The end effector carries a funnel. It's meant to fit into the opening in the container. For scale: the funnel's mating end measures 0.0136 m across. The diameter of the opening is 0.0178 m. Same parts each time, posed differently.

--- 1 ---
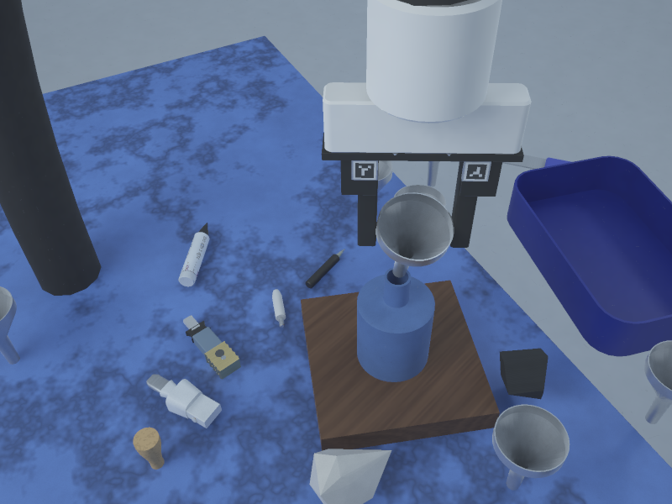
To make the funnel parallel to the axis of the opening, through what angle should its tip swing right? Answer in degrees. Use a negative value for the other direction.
7
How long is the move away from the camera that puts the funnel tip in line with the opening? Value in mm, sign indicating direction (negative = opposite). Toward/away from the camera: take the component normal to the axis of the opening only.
-4
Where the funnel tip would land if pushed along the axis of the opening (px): (399, 273)
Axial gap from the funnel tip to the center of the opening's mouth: 2 mm

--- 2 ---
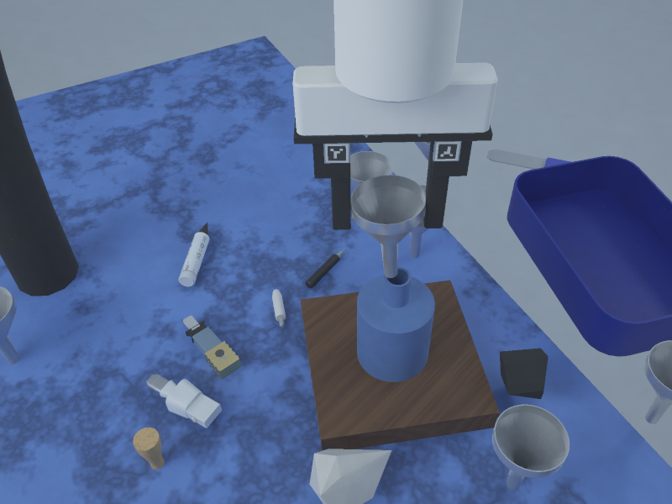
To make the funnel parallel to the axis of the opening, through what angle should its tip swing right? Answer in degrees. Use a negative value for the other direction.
-4
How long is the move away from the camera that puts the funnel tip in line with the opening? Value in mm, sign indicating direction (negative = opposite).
1
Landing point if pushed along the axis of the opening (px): (390, 277)
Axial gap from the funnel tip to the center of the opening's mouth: 5 mm

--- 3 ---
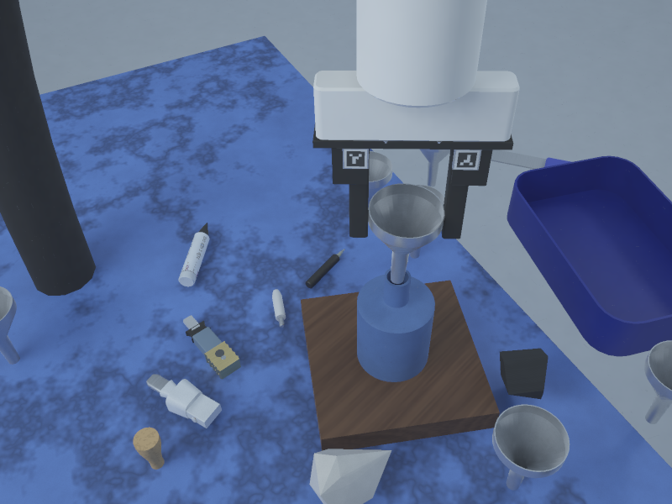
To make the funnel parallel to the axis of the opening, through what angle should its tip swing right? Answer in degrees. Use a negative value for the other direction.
2
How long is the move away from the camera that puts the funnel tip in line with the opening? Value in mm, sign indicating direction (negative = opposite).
4
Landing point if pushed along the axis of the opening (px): (396, 280)
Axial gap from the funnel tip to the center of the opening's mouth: 3 mm

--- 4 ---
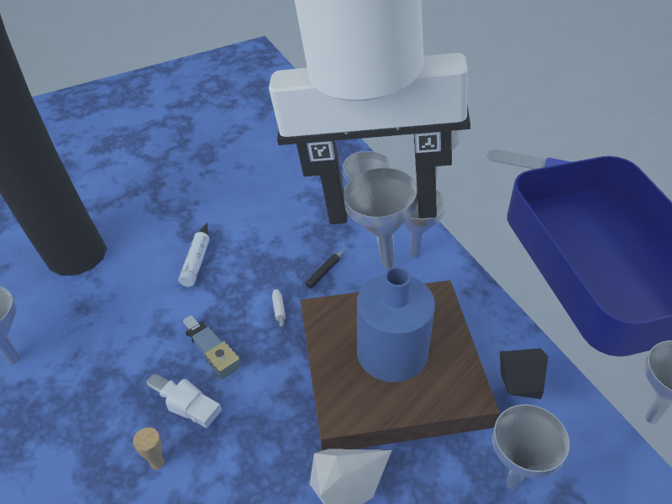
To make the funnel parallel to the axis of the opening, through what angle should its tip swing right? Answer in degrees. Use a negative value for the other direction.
-6
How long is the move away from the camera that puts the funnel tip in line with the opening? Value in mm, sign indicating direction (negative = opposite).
-12
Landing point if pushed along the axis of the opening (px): (388, 265)
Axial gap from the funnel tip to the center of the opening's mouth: 2 mm

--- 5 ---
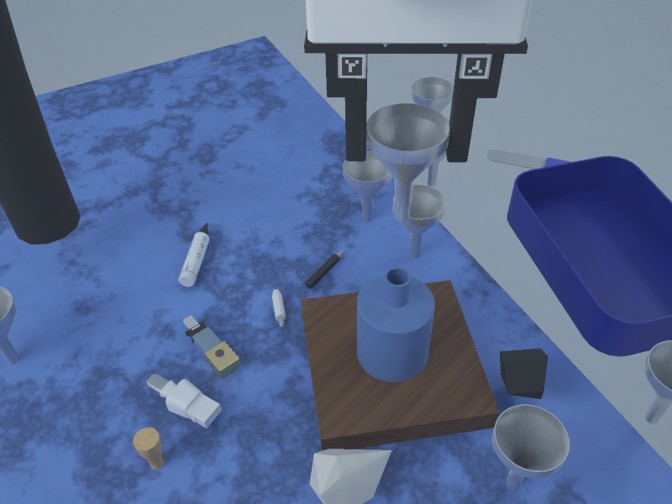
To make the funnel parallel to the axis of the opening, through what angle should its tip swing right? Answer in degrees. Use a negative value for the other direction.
0
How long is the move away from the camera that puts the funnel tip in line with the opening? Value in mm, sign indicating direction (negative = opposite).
0
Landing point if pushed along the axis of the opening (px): (397, 276)
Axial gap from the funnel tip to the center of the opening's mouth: 67 mm

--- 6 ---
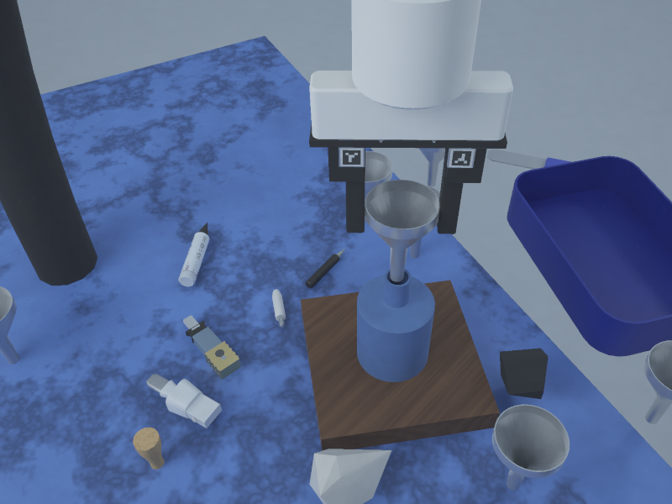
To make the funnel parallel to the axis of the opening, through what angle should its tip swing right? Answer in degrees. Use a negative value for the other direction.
0
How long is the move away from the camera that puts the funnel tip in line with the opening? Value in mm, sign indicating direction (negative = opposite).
0
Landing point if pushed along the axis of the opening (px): (396, 277)
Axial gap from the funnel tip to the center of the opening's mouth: 0 mm

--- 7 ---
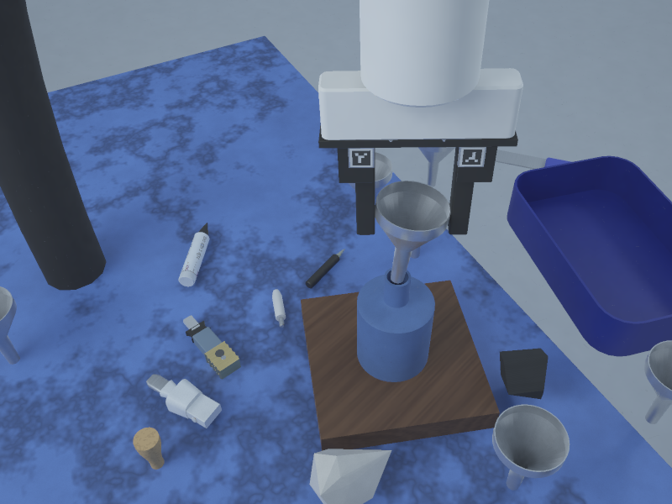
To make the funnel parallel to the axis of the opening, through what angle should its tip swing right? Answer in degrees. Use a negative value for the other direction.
6
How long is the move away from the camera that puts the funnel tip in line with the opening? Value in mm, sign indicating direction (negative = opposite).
3
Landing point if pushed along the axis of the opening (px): (397, 279)
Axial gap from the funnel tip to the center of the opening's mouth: 2 mm

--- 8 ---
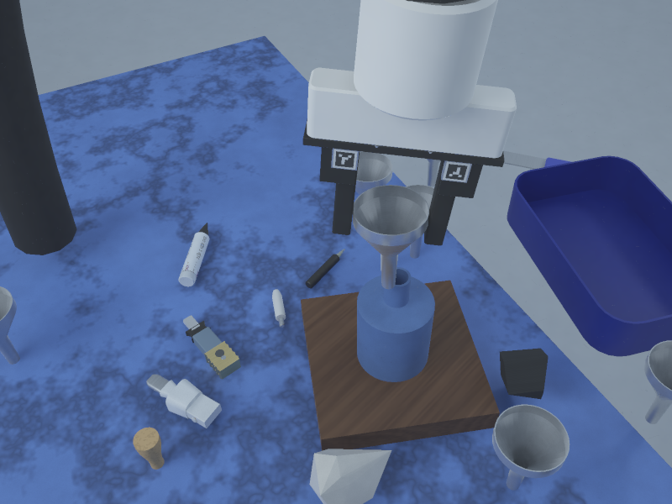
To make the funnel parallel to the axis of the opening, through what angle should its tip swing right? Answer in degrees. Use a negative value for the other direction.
-1
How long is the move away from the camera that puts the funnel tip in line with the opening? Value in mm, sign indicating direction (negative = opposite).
12
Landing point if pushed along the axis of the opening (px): (388, 286)
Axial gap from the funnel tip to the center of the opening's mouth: 3 mm
